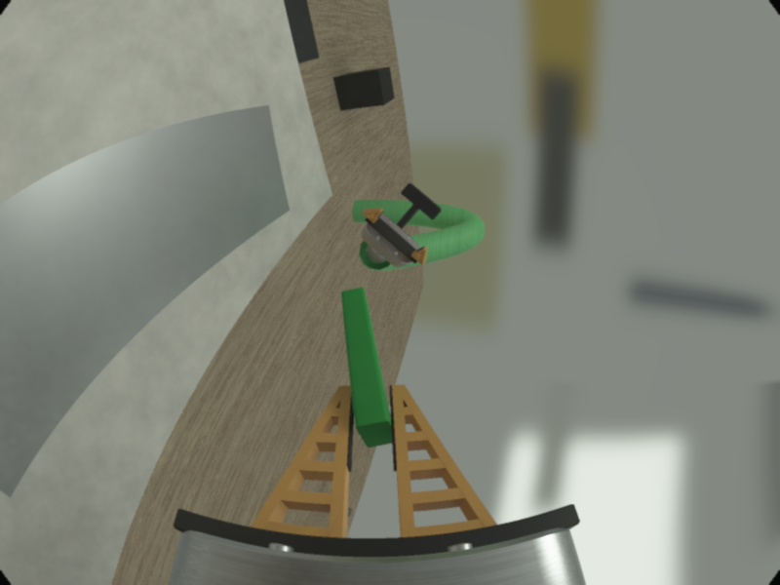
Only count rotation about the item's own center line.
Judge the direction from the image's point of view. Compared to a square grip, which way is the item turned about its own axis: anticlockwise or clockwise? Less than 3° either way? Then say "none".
Anticlockwise
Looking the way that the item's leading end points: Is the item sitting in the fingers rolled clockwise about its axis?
No
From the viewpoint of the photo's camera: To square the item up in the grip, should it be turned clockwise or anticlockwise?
Clockwise
